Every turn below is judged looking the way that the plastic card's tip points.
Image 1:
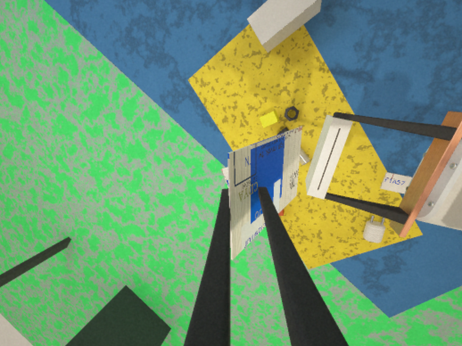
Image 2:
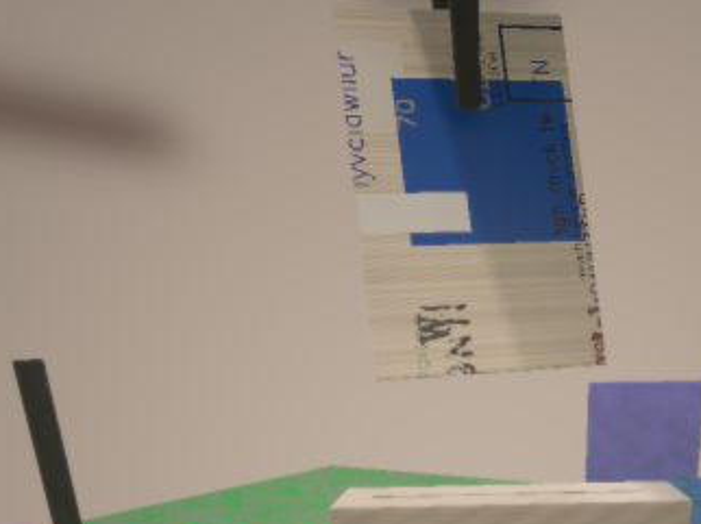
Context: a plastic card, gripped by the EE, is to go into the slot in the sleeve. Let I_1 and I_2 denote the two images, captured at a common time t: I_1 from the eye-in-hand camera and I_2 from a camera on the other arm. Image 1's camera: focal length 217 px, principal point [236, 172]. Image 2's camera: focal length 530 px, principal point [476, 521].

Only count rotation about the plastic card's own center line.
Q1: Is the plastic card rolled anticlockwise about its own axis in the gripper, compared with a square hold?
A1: No
